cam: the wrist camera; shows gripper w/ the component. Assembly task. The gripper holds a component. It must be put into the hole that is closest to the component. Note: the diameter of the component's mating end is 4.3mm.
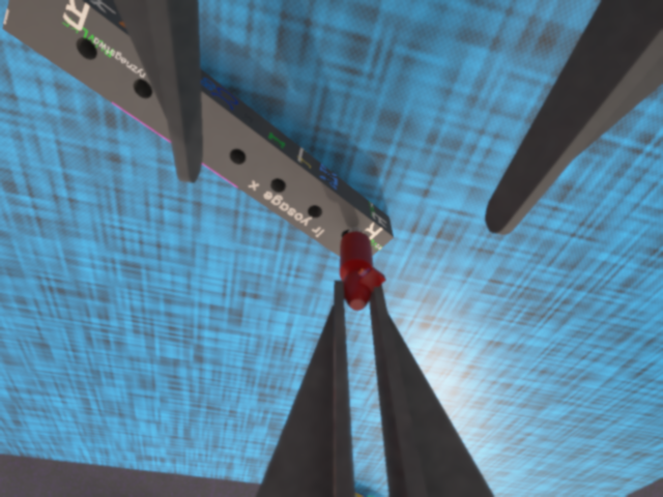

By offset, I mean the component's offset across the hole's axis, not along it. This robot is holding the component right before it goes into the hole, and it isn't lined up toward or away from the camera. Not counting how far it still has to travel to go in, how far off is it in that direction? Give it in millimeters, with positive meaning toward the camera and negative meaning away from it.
+2.2 mm
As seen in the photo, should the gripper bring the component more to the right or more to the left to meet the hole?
It should bring it more to the left.
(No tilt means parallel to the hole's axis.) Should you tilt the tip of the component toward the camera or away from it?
toward
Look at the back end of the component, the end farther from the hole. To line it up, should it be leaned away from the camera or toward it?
Away
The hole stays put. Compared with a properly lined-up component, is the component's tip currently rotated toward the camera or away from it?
The tip is rotated 2.7° away from the camera.
